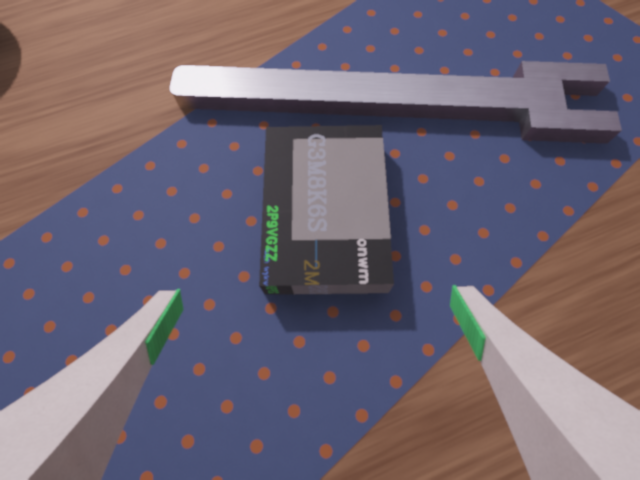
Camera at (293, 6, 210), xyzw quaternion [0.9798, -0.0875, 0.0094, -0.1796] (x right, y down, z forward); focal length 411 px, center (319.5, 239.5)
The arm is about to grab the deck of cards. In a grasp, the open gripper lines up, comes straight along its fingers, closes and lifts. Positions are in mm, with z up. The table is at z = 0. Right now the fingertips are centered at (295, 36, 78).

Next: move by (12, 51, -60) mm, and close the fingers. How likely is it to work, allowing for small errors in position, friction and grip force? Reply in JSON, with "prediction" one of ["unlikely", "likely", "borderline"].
{"prediction": "borderline"}

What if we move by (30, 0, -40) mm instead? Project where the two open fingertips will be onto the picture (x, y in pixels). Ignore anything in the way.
(284, 307) and (493, 304)

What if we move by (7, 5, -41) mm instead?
(228, 306) and (435, 303)

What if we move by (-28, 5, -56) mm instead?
(160, 326) and (353, 323)

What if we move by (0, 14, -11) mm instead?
(189, 268) and (431, 265)
